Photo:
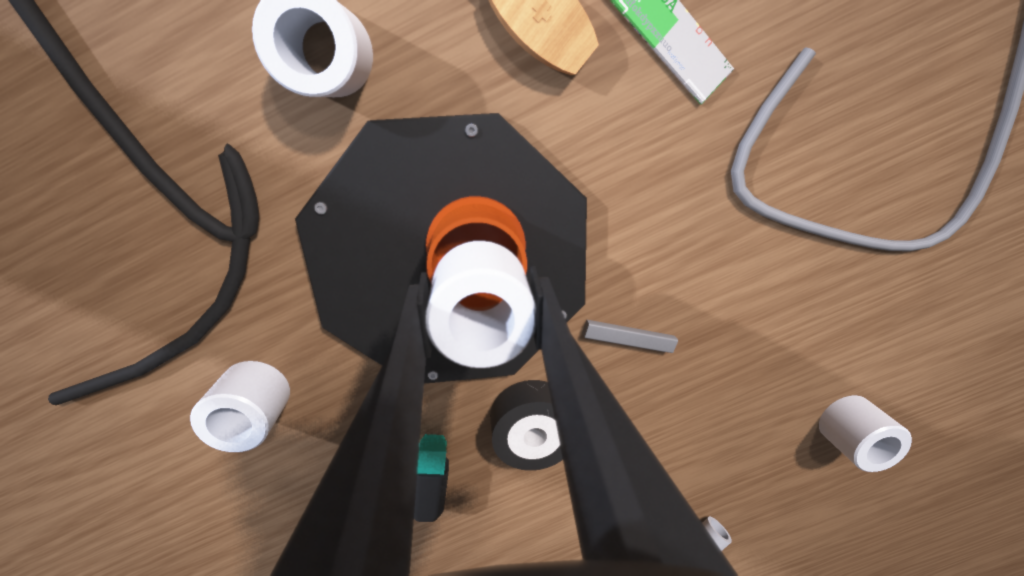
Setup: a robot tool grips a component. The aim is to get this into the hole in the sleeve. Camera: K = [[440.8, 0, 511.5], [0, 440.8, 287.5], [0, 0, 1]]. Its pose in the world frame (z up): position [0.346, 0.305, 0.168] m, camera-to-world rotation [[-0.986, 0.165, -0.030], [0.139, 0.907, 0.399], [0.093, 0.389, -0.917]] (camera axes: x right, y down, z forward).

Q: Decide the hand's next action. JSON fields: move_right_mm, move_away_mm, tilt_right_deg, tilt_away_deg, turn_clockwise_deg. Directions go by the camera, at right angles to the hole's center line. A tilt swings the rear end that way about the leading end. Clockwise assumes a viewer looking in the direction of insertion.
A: {"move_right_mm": -0.4, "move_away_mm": -0.5, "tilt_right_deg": 0, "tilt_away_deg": 0, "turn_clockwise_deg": 0}
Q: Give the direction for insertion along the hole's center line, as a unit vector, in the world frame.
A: [0.00, 0.00, -1.00]
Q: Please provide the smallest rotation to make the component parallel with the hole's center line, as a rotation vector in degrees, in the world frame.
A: [0, 0, 0]
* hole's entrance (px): [477, 266]
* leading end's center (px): [479, 286]
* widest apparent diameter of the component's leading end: 93 px
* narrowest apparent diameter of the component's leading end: 85 px
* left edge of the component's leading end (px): [433, 289]
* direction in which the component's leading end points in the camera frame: [-0.09, -0.39, 0.92]
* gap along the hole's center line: 15.5 mm
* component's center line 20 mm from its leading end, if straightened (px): [481, 316]
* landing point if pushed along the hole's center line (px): [478, 268]
